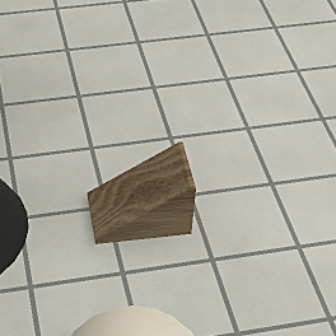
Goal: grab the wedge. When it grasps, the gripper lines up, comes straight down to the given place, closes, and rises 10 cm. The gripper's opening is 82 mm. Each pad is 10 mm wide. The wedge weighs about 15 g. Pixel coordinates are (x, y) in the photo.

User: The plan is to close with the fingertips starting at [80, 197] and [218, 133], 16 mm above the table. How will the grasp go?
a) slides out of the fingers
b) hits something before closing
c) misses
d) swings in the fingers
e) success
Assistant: a
